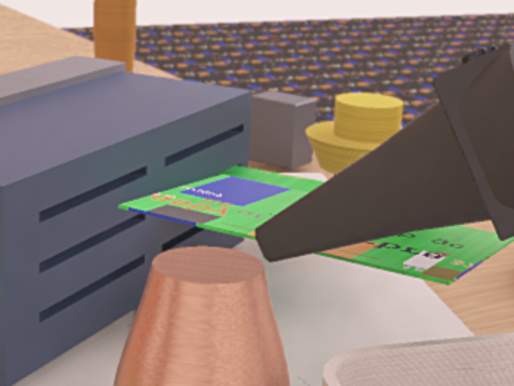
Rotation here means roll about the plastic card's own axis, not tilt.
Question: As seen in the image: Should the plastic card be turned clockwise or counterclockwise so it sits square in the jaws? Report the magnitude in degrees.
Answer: 0.0°
